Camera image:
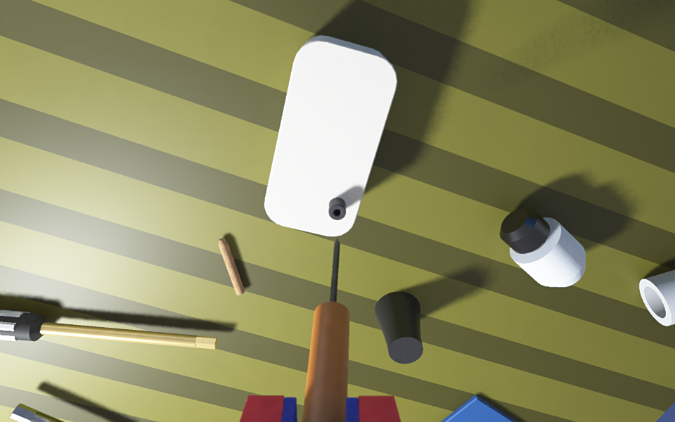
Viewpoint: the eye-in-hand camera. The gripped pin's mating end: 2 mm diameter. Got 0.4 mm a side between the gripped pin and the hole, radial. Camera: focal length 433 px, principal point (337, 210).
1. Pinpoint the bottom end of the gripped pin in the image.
(337, 238)
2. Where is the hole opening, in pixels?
(337, 212)
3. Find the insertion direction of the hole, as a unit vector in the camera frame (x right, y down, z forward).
[0.00, -0.43, 0.90]
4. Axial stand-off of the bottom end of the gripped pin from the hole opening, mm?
19.2 mm
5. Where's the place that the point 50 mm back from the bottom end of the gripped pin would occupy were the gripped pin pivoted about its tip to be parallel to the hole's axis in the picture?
(338, 347)
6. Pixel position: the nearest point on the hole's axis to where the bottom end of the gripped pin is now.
(337, 238)
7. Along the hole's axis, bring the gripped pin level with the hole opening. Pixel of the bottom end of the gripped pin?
(337, 213)
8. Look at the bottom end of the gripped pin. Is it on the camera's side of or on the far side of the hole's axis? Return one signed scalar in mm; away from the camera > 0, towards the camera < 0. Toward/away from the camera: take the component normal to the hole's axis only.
0.1
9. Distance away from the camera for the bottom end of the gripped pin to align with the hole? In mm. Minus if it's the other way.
-0.1
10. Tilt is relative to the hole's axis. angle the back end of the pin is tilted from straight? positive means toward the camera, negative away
-10°
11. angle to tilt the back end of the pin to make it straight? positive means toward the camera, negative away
+10°
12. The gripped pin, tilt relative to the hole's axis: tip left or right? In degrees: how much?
Right, 3°
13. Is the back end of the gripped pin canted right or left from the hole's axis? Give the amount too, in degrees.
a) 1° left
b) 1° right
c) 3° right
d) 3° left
d
